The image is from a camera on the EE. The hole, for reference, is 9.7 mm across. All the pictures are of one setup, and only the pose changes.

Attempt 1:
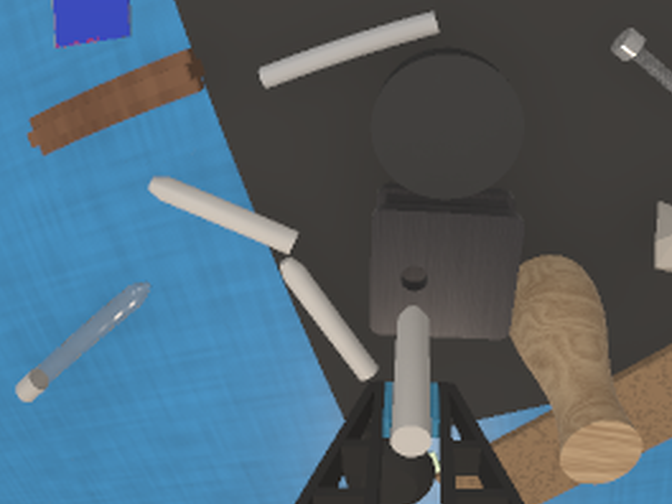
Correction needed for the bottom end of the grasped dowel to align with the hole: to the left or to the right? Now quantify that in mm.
0 mm

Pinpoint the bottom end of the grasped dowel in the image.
[413, 313]

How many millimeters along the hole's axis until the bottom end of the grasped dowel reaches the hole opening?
25 mm

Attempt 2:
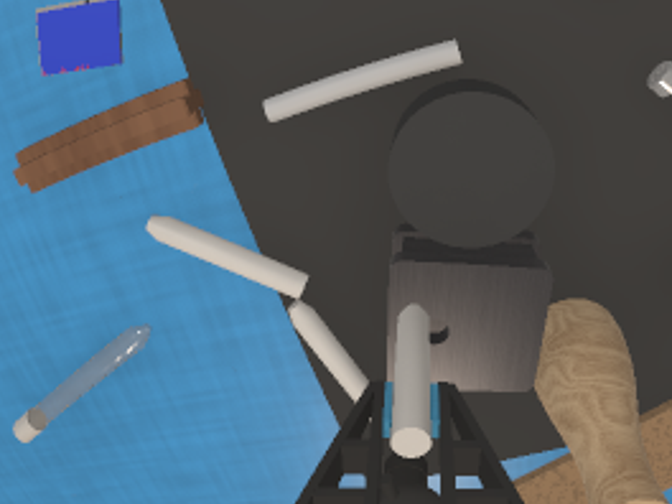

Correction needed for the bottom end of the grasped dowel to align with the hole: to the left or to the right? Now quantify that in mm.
6 mm right

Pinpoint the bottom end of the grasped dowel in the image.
[413, 311]

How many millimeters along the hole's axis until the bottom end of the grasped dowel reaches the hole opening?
3 mm

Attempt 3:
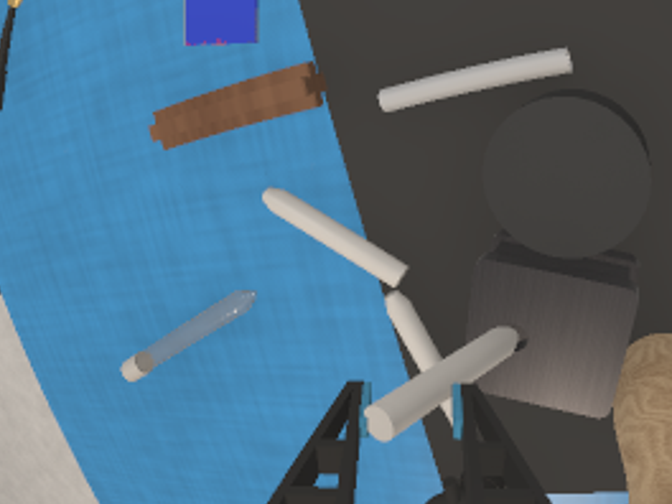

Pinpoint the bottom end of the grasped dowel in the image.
[510, 336]

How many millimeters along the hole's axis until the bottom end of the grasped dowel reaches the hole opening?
6 mm
